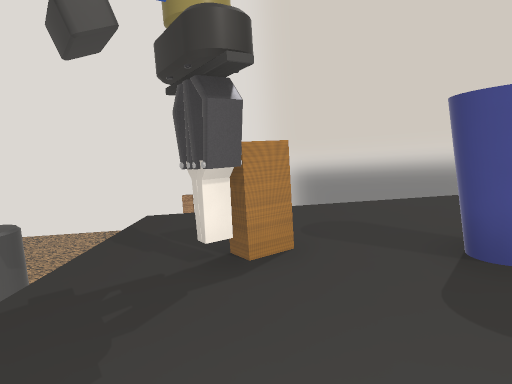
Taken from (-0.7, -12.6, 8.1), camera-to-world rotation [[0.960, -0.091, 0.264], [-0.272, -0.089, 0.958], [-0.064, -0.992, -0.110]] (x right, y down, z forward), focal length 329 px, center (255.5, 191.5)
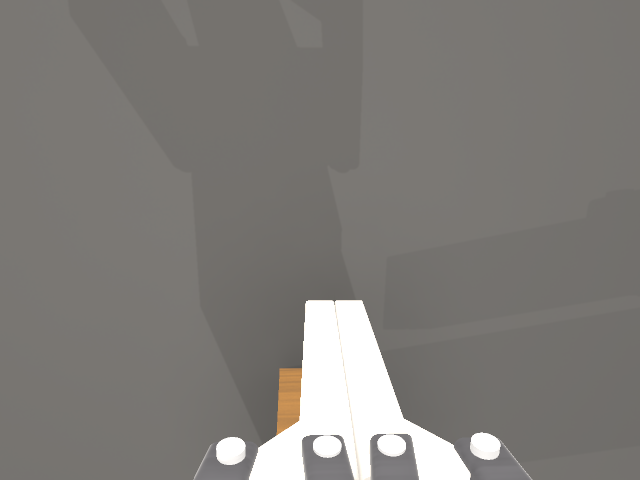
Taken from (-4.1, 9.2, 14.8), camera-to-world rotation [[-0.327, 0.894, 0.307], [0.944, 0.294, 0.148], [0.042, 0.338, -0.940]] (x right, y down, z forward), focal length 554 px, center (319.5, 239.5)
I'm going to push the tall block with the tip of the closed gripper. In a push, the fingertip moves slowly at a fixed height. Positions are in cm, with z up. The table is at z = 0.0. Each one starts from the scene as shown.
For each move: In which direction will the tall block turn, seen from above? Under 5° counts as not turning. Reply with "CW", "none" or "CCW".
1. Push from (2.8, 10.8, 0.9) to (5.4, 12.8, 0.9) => none
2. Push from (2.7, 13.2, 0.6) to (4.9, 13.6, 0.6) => none
